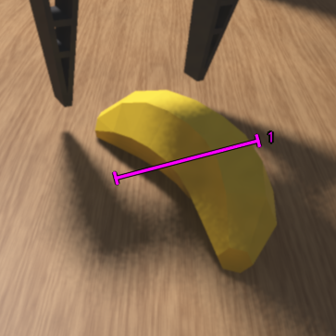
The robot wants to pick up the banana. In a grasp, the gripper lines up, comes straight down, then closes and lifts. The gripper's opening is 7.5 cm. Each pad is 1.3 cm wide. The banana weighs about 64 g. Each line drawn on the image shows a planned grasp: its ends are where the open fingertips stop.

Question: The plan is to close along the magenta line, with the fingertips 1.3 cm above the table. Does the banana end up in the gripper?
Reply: Yes
